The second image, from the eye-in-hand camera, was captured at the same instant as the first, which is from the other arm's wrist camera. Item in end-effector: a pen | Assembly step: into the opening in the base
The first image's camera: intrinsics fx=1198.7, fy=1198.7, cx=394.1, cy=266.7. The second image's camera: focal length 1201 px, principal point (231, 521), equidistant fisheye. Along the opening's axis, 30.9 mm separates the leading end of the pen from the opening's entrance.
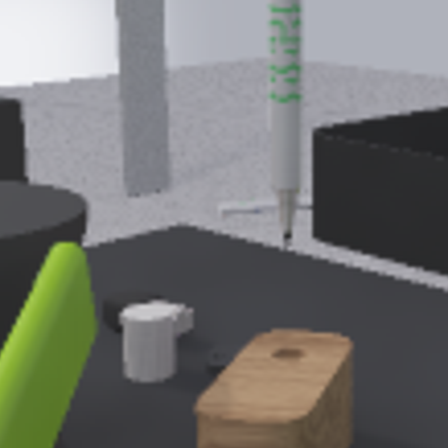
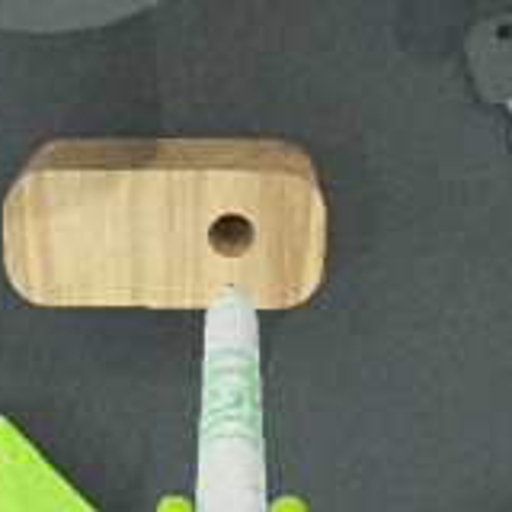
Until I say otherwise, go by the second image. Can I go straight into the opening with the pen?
Yes. It's lined up and straight, so slide it straight in.
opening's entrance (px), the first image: (289, 353)
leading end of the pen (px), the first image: (287, 247)
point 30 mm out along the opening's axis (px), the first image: (288, 250)
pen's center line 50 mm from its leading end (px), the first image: (285, 62)
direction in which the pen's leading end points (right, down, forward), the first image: [-0.01, 0.96, 0.28]
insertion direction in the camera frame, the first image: [-0.01, 0.96, 0.28]
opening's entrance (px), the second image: (231, 236)
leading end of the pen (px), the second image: (231, 284)
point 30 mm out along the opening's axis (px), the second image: (231, 285)
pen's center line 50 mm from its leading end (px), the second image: (231, 402)
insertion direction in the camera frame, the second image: [0.00, -0.51, 0.86]
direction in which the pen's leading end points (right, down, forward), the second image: [0.00, -0.51, 0.86]
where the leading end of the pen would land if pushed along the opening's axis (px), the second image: (231, 234)
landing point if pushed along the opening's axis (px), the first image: (288, 353)
